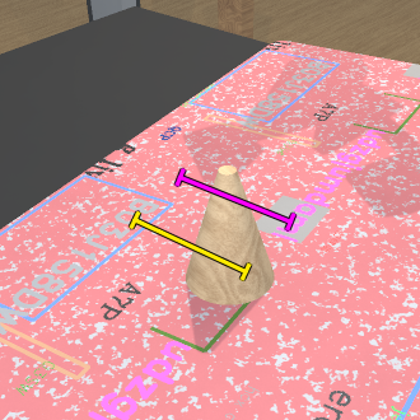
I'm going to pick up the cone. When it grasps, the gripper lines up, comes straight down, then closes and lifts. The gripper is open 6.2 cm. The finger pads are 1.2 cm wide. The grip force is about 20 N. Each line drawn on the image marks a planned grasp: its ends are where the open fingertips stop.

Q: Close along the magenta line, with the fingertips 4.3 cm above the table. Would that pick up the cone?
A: Yes.
